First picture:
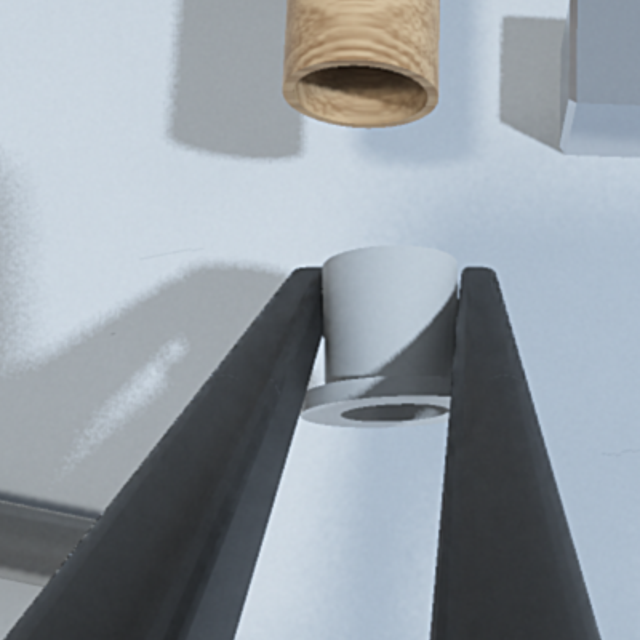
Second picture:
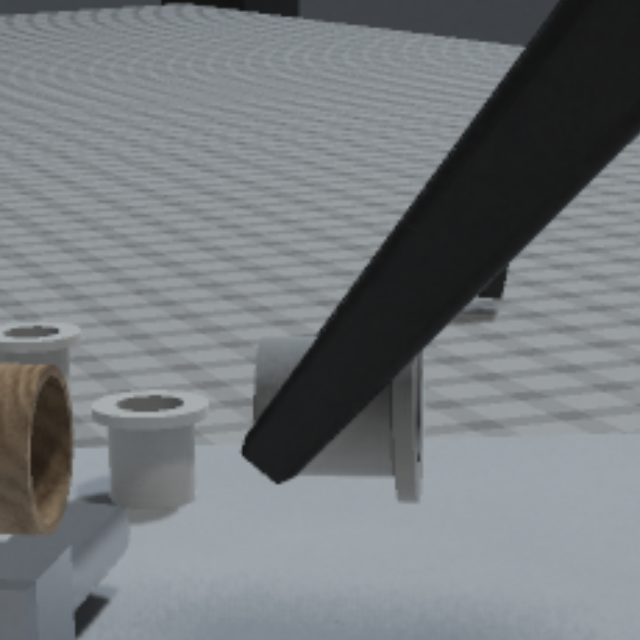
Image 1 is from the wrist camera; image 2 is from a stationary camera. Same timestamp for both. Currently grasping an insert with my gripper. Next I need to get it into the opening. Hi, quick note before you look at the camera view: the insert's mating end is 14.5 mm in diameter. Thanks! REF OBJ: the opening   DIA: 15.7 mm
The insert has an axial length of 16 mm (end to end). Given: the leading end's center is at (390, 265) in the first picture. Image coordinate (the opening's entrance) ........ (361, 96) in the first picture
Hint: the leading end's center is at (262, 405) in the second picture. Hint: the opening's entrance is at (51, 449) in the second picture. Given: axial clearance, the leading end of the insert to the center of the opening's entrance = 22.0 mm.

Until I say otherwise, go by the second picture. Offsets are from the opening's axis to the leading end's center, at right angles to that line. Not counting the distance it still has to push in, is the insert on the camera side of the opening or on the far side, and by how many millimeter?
On the far side, 3 mm.

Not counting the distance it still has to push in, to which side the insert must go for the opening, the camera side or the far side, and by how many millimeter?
To the camera side, 3 mm.

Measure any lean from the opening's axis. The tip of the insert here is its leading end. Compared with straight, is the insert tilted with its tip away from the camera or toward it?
It's tilted with its tip toward the camera.

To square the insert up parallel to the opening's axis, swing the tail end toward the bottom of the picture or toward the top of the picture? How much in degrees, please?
down, 0.4°
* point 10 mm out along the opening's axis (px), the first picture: (358, 176)
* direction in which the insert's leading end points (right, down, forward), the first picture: [-0.06, -0.96, 0.26]
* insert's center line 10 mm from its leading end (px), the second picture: (359, 406)
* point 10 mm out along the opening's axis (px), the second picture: (142, 452)
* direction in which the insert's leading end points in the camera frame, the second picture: [-0.97, 0.01, 0.25]
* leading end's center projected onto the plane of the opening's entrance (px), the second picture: (59, 401)
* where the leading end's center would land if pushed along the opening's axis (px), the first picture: (394, 79)
